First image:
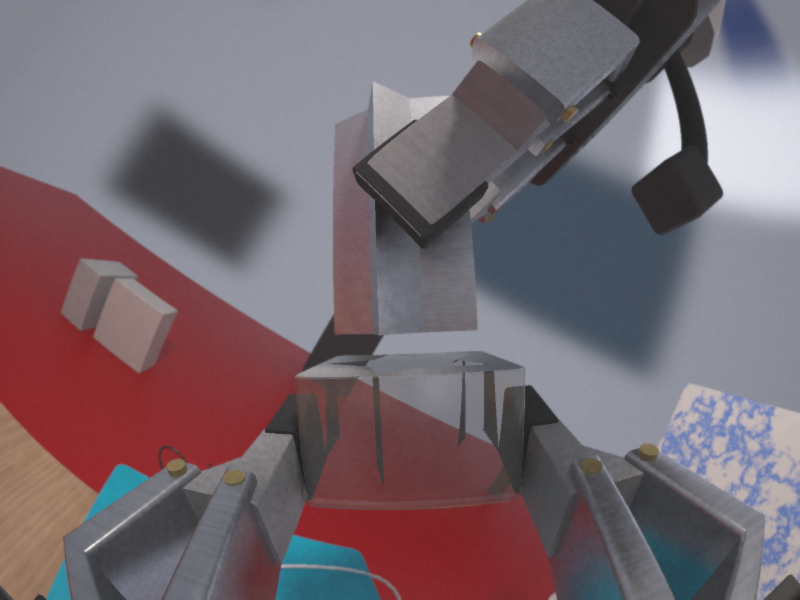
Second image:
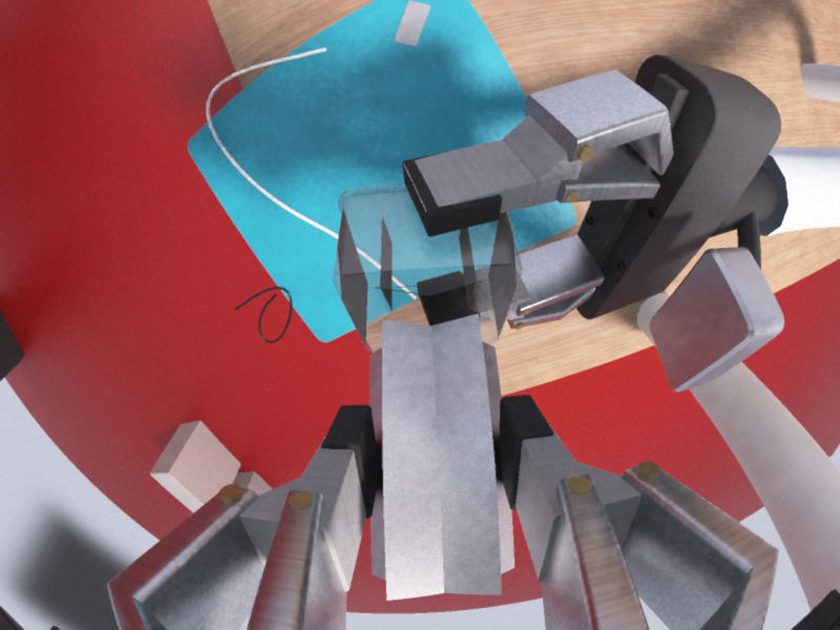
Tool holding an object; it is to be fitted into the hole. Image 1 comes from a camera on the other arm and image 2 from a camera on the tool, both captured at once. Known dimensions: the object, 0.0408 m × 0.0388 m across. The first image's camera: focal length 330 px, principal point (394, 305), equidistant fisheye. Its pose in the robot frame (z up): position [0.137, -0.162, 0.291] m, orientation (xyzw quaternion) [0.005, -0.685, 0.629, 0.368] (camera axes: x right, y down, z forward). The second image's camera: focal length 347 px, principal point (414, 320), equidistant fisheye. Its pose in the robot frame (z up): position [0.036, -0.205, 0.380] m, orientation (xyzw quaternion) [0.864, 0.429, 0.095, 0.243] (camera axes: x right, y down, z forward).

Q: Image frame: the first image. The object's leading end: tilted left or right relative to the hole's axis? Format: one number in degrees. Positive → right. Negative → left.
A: 0

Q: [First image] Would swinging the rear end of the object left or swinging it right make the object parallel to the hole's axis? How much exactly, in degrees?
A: 0°
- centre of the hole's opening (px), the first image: (409, 361)
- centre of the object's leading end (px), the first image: (408, 331)
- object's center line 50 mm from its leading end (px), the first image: (401, 169)
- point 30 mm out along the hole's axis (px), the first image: (405, 257)
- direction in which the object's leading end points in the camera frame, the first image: [0.04, 1.00, -0.06]
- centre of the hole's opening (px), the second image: (430, 318)
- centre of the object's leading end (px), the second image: (432, 342)
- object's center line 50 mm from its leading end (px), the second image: (441, 512)
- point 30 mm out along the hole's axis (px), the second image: (435, 411)
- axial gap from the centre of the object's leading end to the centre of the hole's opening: 0.9 cm
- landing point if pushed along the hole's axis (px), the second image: (430, 318)
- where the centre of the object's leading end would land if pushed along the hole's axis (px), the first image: (409, 361)

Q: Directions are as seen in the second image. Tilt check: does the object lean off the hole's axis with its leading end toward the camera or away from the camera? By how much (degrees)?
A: 0°

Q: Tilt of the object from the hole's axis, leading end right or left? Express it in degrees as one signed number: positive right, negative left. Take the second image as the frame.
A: 0
